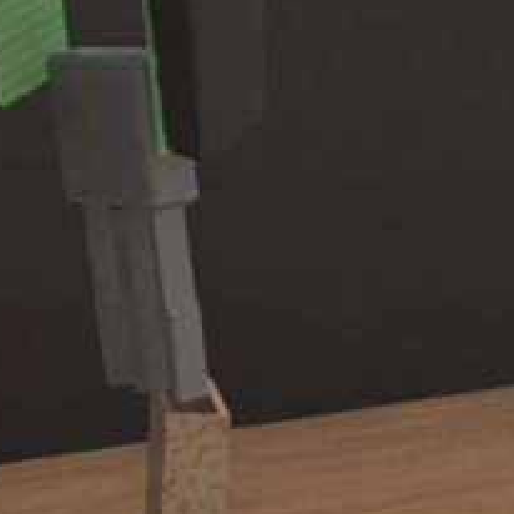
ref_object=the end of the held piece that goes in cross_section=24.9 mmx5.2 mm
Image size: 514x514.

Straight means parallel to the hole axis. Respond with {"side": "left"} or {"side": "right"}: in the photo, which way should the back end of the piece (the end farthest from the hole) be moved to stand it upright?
{"side": "right"}

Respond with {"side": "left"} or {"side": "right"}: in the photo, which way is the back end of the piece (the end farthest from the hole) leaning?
{"side": "left"}

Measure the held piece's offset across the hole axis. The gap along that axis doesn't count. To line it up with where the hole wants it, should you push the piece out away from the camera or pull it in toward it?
Push out

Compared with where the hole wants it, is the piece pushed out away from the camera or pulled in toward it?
Pulled in

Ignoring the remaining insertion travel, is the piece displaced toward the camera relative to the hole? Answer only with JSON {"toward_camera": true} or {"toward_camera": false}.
{"toward_camera": true}

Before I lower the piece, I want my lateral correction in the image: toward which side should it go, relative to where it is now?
The right.

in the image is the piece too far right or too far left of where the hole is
too far left

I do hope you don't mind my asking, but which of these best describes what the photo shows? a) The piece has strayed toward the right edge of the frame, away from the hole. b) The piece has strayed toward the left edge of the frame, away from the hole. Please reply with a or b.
b
